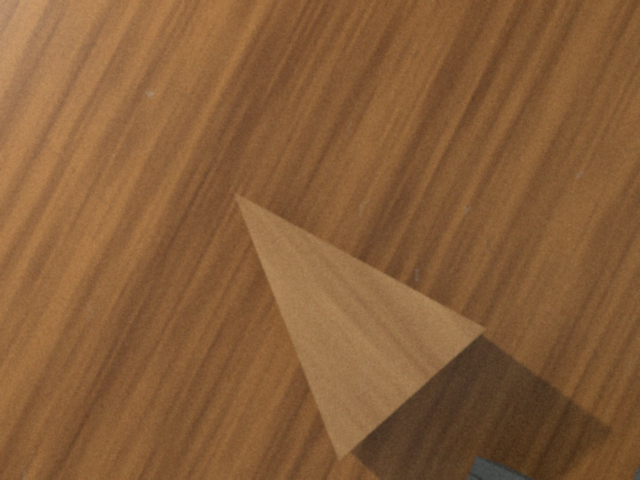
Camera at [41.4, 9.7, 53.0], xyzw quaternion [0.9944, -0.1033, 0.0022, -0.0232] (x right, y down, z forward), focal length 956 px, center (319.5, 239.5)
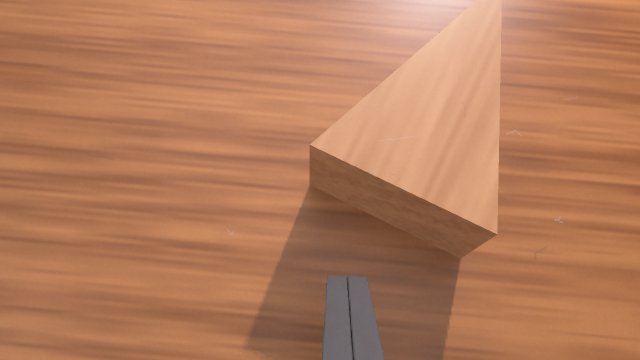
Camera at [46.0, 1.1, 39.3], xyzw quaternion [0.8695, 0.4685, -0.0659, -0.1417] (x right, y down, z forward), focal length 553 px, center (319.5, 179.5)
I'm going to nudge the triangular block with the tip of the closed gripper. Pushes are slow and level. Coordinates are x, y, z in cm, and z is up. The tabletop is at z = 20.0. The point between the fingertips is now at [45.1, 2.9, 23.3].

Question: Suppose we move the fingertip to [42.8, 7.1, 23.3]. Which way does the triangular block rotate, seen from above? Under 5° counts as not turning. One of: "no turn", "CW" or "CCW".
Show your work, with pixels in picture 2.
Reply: The push goes from [346, 294] to [414, 156].
In picture 2, it goes mostly up.
The center of mass is at [425, 136]. Projected to the push's height, it's at [433, 121].
The push's line passes through the center of mass.
Pushing up, through the center of mass, slides it with almost no turn.
Answer: no turn

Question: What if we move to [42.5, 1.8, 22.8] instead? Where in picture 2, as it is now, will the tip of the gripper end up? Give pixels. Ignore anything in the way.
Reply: [265, 245]

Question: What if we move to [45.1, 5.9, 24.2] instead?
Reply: [435, 231]

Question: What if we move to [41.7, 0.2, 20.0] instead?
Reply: [220, 266]

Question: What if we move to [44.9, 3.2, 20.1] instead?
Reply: [343, 295]
